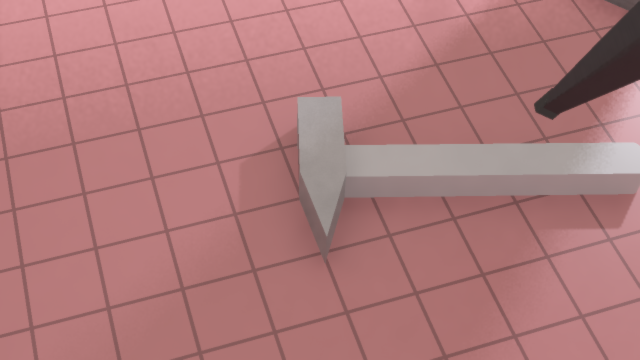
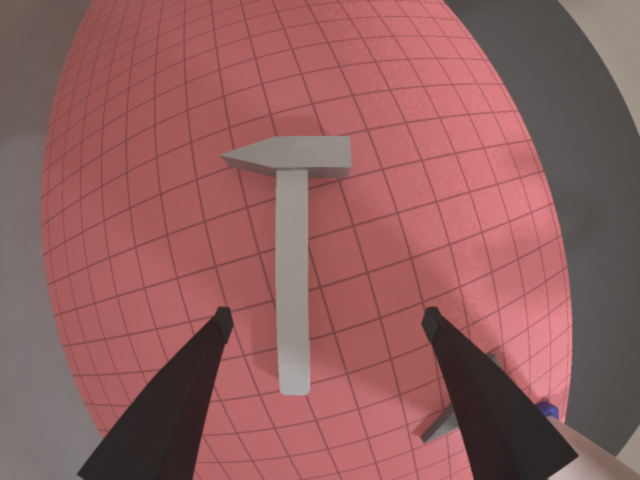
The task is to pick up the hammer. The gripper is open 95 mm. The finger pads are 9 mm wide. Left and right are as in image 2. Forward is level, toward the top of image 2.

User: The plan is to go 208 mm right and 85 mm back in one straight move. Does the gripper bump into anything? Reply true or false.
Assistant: false
